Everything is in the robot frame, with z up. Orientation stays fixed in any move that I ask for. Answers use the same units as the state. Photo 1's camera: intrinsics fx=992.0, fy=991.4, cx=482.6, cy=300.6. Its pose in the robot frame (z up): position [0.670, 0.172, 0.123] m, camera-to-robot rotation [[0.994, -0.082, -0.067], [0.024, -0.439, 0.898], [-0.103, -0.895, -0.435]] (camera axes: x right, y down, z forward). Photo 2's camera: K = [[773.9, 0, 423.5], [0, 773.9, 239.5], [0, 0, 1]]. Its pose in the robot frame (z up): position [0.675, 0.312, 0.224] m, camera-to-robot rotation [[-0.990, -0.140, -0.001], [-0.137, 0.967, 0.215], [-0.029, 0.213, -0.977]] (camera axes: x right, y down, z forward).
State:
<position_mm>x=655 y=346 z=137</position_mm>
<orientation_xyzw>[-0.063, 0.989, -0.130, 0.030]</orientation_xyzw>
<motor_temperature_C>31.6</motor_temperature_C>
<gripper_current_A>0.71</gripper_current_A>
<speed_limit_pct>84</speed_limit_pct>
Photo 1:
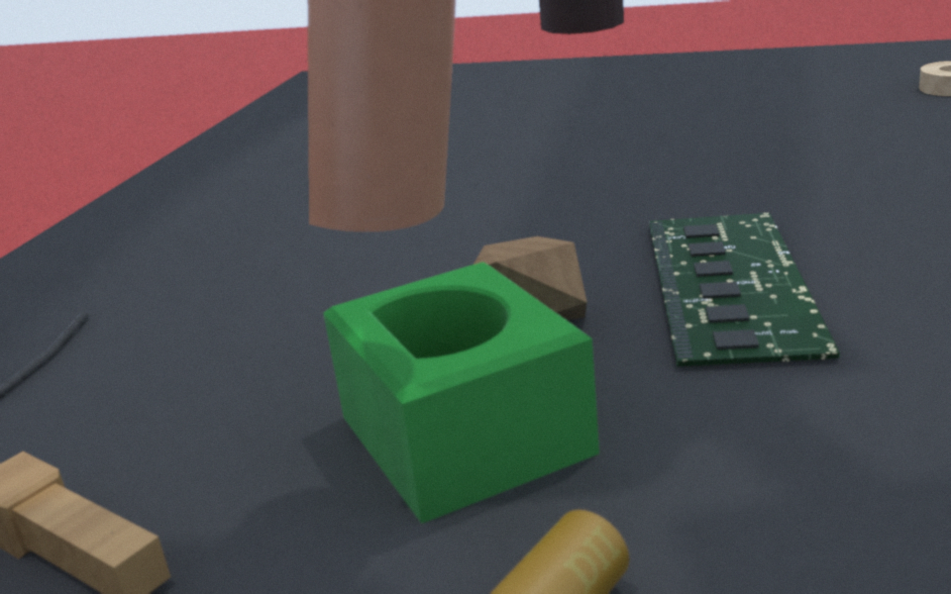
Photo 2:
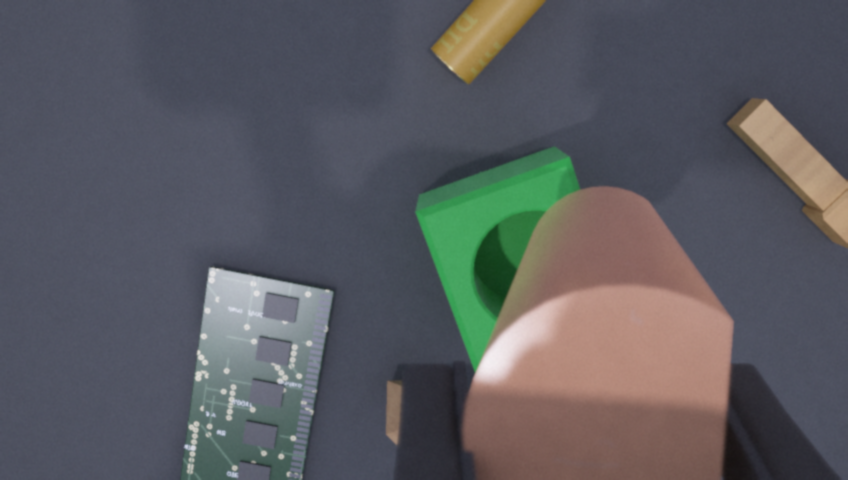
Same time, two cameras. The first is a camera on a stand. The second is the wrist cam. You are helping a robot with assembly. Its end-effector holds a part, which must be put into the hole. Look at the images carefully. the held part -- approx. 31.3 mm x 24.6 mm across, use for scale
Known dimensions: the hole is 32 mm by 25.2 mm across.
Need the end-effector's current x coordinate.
655
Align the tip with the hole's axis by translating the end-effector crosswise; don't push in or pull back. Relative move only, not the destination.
x=8 y=13 z=0
